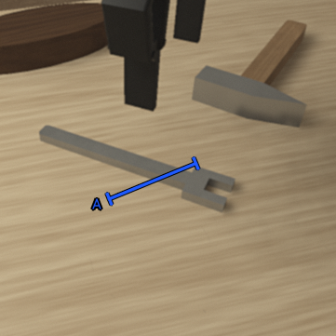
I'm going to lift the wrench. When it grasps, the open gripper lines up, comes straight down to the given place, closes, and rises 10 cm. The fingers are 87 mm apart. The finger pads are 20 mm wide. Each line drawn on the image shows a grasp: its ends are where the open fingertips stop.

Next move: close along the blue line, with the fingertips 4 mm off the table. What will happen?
It's held firmly, and lifts cleanly.
